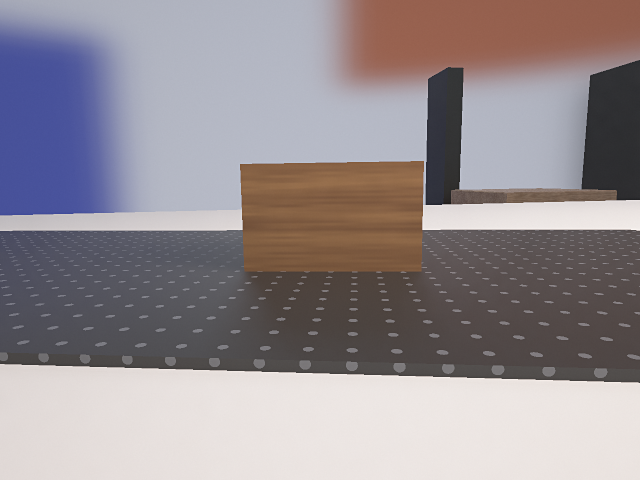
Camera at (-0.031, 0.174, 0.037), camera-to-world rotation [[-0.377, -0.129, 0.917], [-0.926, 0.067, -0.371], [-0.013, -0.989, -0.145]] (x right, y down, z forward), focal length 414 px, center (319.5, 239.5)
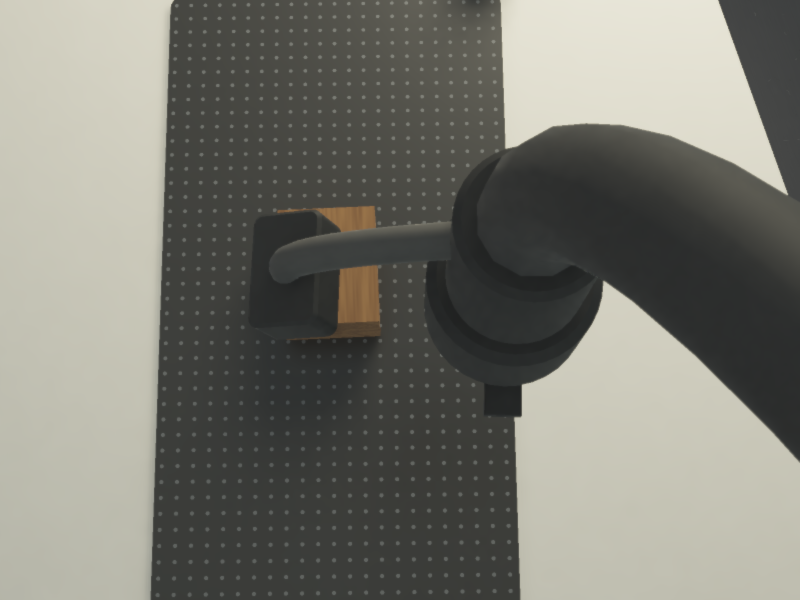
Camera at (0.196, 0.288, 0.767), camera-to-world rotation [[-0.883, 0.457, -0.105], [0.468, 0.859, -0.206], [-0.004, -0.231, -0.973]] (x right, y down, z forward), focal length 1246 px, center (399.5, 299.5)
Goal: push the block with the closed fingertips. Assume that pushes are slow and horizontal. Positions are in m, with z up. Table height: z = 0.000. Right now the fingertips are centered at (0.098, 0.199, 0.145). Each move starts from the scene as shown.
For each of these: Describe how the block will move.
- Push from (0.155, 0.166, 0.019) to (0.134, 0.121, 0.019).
It slides, and turns counterclockwise by about 20° (seen from above).
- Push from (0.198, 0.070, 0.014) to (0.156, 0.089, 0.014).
It slides along with almost no turn.
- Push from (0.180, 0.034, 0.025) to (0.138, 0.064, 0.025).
It slides, and turns clockwise by about 30° (seen from above).
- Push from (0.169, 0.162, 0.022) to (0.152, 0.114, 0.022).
It slides along with almost no turn.
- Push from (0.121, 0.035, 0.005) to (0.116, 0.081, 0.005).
It slides, and turns clockwise by about 25° (seen from above).
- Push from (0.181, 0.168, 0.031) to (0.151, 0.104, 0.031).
It slides along with almost no turn.
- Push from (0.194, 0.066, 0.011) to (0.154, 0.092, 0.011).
It slides along with almost no turn.
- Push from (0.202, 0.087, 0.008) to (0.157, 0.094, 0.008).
It slides along with almost no turn.
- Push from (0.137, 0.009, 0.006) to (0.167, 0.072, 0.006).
It slides, and turns counterclockwise by about 35° (seen from above).
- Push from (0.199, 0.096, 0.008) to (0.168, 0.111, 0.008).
It slides, and turns counterclockwise by about 15° (seen from above).
